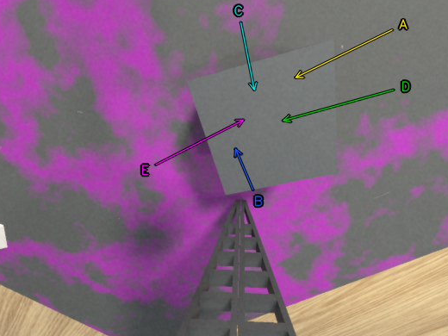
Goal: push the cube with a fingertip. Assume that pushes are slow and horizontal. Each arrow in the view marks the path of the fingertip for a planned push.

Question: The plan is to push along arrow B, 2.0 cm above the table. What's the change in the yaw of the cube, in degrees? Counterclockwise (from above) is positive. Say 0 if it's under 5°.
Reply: -19
